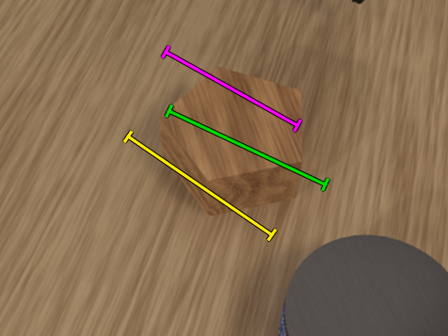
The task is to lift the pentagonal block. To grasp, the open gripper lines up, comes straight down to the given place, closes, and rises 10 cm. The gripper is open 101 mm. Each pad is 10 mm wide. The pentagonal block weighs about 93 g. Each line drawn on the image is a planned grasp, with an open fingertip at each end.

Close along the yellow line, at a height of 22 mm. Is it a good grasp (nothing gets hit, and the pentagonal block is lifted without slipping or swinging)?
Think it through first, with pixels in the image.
Open fingertips: [128, 136] and [271, 234]
Way in: clear.
The fingers overlap it by 13 mm from their tips.
They meet a corner or a slope.
That's too steep for friction to hold.
Answer: No
